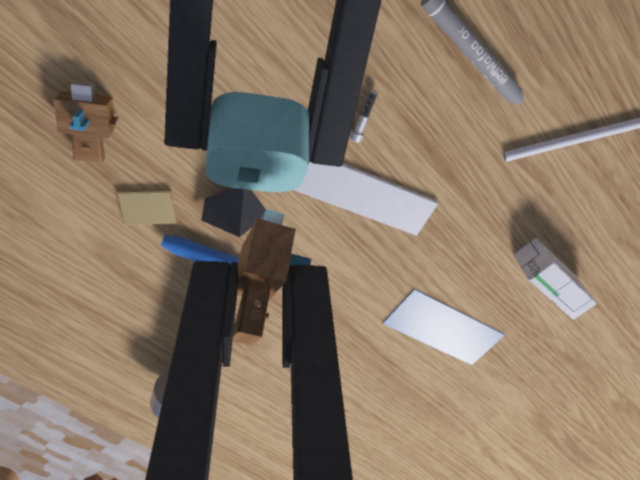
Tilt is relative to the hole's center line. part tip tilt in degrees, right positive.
8.9

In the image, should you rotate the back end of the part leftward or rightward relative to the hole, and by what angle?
Rightward, 8.9°

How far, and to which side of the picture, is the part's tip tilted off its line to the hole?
8.9° to the right

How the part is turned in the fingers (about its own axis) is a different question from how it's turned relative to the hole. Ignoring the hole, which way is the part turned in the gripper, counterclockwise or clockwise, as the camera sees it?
It's turned clockwise in the gripper.

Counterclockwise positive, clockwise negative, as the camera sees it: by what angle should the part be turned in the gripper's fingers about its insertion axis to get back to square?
11.3°

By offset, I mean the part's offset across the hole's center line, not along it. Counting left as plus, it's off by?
-6.6 mm

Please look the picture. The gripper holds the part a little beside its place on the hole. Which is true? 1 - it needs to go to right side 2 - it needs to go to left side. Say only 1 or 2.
2

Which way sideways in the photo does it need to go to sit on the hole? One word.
left

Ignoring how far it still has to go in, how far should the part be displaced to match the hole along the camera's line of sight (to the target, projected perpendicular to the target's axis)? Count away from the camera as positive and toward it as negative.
-4.1 mm

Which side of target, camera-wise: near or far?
Far.

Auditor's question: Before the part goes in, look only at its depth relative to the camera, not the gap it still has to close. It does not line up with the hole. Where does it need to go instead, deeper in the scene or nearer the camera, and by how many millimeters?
Nearer the camera, 4.1 mm
